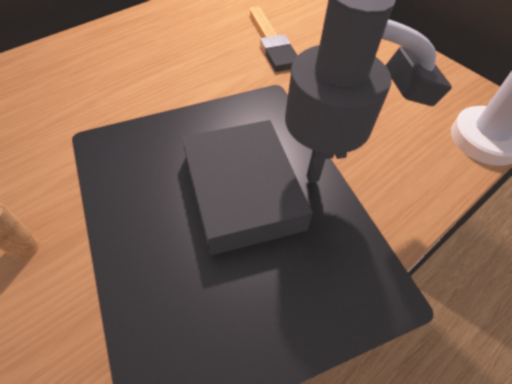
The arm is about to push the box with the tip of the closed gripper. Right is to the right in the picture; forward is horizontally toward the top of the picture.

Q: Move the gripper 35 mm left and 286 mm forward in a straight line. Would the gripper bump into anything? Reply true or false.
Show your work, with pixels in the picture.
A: Path of the gripper's tip: (312, 178) to (275, 37)
Height above the table: 7 mm to 7 mm
After 204 mm, a finger hits the paintbrush at (280, 64).
Answer: true
